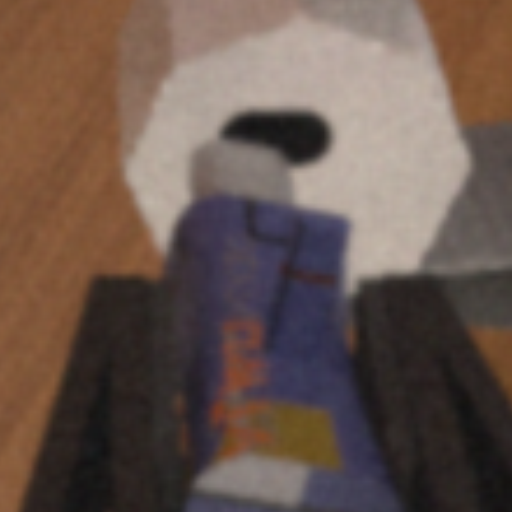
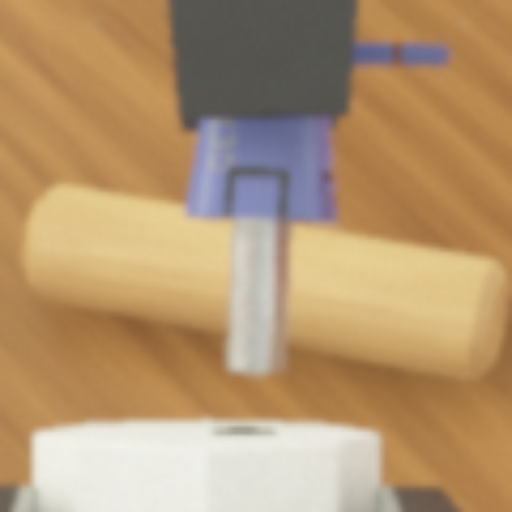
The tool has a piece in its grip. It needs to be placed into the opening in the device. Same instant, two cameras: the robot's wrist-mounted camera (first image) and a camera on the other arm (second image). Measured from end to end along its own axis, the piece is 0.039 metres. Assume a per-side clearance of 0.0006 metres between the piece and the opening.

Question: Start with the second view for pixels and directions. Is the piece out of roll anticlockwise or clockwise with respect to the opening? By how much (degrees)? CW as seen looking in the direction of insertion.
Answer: 12° clockwise
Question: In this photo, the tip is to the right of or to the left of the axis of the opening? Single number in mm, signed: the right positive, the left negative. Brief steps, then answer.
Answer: Tip at [256, 370], opening at [244, 431]
Gap along the axis ≈ 5.2 mm
Pushed straight in, it lands at [255, 428]
Its miss has a component of 11.7 px to the right
Scale that way ≈ 11.28 px/mm
Offset = 11.7 / 11.28 = 1.0 mm
Final answer: 1.0
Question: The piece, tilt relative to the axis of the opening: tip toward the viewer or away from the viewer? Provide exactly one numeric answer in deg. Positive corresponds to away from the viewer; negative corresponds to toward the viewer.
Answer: 0
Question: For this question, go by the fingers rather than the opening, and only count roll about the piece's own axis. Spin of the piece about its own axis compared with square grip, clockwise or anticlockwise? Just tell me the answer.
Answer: Clockwise
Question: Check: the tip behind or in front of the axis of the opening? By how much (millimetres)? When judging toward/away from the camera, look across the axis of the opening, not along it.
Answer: 3.6 mm behind
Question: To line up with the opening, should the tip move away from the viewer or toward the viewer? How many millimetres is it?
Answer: 3.6 mm toward
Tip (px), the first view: [239, 166]
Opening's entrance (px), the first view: [275, 138]
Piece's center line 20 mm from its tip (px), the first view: [259, 333]
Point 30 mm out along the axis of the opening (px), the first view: [316, 404]
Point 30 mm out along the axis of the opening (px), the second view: [245, 81]
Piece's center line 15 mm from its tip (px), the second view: [263, 199]
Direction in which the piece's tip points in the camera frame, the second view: [-0.04, 0.99, 0.15]
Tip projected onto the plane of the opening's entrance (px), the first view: [234, 127]
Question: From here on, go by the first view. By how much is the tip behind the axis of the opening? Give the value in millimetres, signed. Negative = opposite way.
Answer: -1.6
